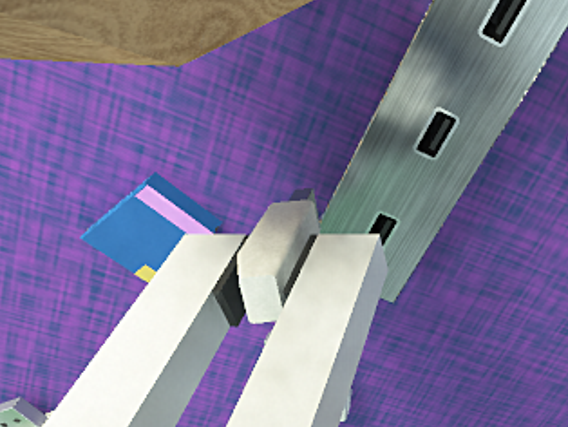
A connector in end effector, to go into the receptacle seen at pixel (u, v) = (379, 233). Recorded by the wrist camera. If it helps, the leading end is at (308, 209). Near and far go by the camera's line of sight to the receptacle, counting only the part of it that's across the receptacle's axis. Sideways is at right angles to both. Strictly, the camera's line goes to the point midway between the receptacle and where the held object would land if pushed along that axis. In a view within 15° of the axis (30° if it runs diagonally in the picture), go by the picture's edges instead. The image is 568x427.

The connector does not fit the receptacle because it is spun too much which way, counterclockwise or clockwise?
counterclockwise

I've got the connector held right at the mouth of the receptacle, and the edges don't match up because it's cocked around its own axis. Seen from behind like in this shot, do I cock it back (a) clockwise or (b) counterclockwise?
a

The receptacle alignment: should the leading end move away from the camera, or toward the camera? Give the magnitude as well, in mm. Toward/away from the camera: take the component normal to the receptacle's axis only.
Away, 1.6 mm

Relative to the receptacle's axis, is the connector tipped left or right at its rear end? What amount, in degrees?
Right, 1 deg

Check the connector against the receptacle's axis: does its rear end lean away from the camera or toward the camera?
Toward

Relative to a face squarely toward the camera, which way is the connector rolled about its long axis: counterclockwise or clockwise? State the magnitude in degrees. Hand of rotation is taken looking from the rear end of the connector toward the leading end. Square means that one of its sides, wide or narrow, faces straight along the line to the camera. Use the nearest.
Counterclockwise, 33 deg

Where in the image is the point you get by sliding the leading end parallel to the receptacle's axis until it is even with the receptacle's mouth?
(311, 204)

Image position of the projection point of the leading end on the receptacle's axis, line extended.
(377, 238)

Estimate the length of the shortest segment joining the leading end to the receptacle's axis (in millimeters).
19.2 mm
